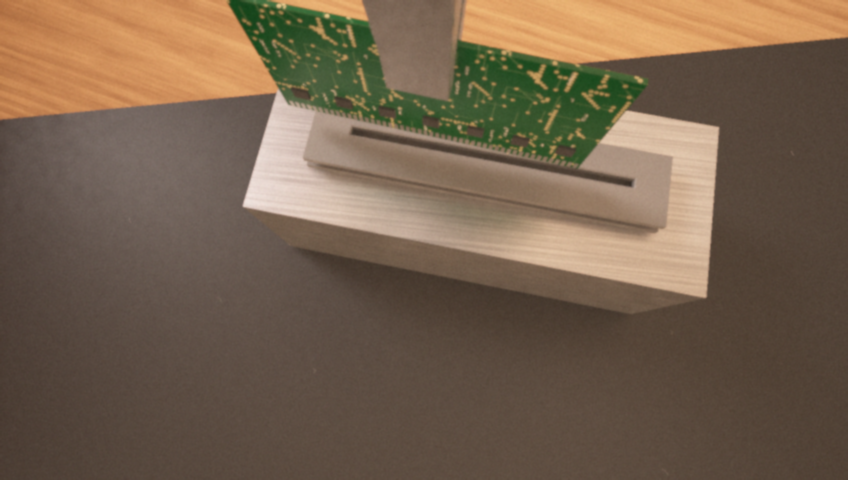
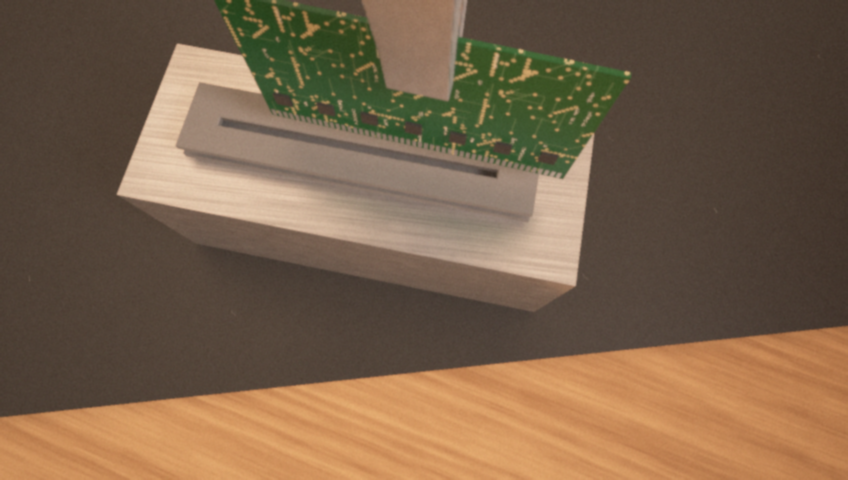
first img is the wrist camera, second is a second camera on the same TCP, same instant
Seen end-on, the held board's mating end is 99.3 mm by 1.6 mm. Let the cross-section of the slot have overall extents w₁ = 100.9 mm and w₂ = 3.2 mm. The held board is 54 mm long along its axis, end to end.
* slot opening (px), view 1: (490, 156)
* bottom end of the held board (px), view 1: (430, 134)
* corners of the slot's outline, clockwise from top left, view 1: (355, 126), (632, 178), (631, 186), (353, 134)
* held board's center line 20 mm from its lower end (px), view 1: (430, 106)
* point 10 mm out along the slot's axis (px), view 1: (494, 144)
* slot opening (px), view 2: (356, 146)
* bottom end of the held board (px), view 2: (415, 144)
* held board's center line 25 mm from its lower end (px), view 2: (415, 102)
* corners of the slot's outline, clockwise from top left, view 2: (223, 117), (494, 168), (493, 177), (220, 125)
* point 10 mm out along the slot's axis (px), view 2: (352, 133)
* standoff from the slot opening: 9.4 mm
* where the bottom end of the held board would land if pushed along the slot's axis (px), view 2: (415, 157)
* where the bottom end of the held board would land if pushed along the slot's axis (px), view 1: (430, 146)
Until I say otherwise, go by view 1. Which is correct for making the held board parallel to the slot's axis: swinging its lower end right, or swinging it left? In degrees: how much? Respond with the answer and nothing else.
0°
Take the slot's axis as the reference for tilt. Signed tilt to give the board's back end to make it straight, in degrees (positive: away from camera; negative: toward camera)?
+2°
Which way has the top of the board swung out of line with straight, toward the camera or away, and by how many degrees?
Toward the camera, 2°
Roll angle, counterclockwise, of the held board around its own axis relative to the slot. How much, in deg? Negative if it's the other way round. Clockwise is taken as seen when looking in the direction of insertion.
-2
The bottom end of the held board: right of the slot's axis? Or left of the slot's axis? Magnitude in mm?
left, 21.4 mm
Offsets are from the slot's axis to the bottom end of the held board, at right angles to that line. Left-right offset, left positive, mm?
21.4 mm
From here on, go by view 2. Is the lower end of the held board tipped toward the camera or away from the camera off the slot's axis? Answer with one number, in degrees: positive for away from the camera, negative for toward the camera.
-1
